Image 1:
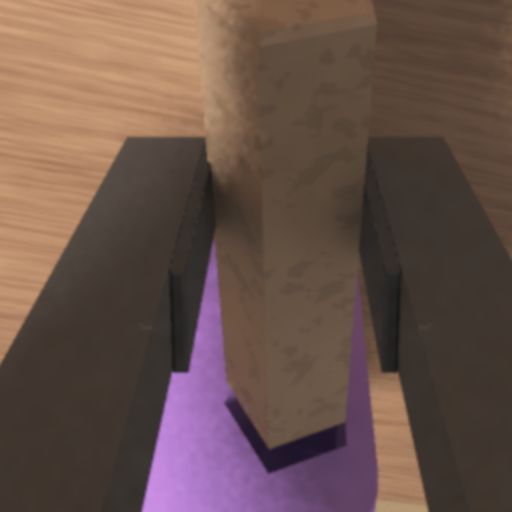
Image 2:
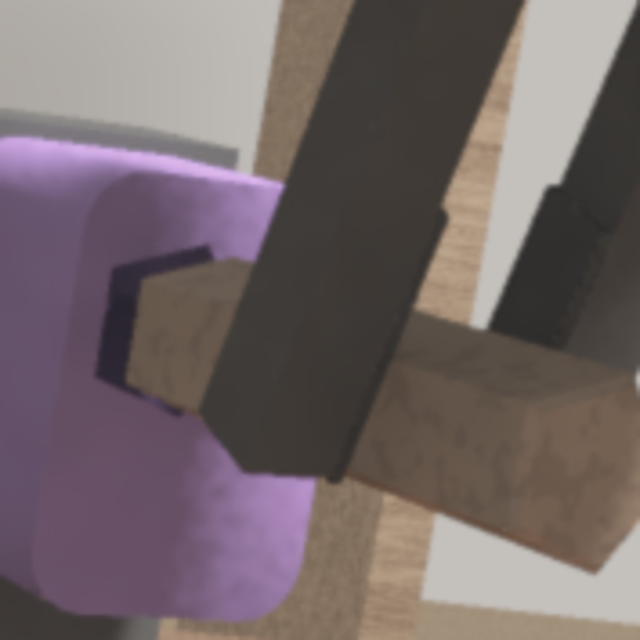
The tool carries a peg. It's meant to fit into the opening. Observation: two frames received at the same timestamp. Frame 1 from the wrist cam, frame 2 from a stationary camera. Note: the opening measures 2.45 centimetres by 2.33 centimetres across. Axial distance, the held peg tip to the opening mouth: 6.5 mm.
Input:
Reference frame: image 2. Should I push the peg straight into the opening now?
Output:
Yes. It's lined up and straight, so slide it straight in.
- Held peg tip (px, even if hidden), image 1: (290,384)
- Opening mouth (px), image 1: (290,402)
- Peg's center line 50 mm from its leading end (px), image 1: (290,201)
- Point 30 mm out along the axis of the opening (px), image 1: (290,307)
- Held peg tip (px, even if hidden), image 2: (192,335)
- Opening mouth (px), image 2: (169,328)
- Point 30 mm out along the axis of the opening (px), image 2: (283,369)
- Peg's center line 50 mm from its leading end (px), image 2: (398,407)
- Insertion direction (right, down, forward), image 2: [-0.44, -0.21, 0.87]
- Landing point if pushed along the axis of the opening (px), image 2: (169,327)
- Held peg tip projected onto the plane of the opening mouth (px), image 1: (290,403)
